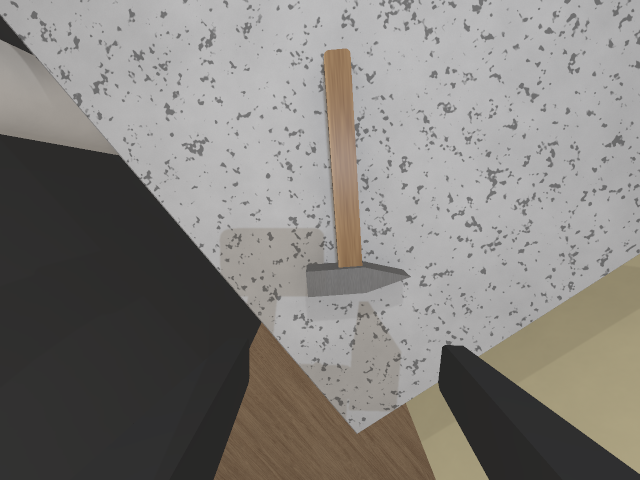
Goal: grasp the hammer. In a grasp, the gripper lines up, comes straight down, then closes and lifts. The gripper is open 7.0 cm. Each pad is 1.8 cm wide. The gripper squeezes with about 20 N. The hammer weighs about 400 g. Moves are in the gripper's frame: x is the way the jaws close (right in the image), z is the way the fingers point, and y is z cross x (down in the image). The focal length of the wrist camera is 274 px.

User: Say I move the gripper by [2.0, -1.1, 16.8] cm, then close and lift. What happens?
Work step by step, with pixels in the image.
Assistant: Open fingertips: [315, 243] and [388, 246]
Their height above the table: 0.8 cm
Way in: clear.
The fingers overlap it by 1.1 cm from their tips.
Width at the pads: 2.2 cm
Once gripped, the pads press on it head-on.
Weight: about 400 g
Center of mass: [346, 265], 2.0 cm horizontally from the middle of where it's gripped
The pads can hold that.
Answer: It's held firmly, and lifts cleanly.

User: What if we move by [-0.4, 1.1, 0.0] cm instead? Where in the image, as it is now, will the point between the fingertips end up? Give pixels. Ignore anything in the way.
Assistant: [333, 388]

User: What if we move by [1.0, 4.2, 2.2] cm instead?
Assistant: [357, 414]

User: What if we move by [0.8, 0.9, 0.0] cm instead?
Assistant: [365, 384]

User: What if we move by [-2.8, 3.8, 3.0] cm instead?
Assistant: [281, 392]
